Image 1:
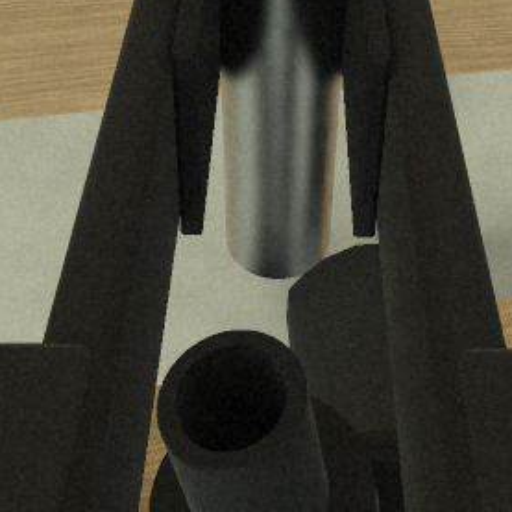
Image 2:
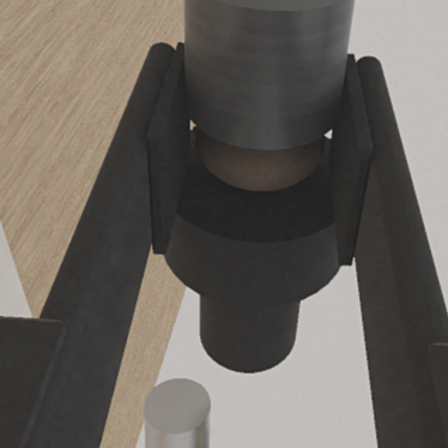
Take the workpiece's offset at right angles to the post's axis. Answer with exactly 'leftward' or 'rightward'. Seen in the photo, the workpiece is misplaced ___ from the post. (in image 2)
rightward
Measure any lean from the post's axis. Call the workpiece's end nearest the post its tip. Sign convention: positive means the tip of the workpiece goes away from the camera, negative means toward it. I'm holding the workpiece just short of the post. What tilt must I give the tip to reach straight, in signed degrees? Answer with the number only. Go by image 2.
-9
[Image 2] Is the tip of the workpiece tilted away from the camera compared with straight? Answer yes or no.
yes
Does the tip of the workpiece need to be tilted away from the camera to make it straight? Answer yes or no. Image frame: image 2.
no
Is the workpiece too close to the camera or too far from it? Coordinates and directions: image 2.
Too far
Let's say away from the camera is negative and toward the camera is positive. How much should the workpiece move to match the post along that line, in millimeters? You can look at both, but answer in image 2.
+3.7 mm
